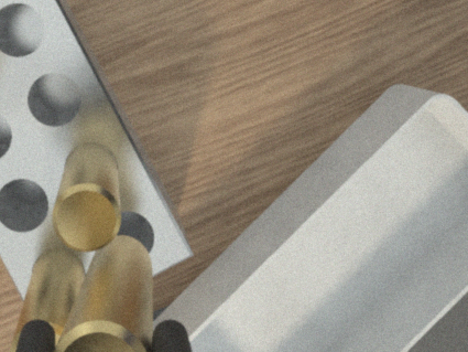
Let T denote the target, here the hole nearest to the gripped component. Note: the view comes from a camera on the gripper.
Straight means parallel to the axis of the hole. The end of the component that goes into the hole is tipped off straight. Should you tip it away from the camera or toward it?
toward
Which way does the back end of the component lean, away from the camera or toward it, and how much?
Toward the camera, 12 degrees.
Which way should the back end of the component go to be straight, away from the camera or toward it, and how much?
Away from the camera, 12 degrees.
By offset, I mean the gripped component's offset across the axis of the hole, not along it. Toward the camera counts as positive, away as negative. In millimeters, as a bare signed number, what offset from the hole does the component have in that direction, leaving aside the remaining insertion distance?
2.6
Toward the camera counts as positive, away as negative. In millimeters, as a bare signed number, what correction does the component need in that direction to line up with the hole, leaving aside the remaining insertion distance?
-2.6
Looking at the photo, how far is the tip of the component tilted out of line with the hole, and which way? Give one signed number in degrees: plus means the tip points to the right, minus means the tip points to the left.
4°
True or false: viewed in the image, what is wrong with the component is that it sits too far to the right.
False
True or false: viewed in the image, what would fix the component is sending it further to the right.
True
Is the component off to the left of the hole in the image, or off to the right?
It's off to the left.
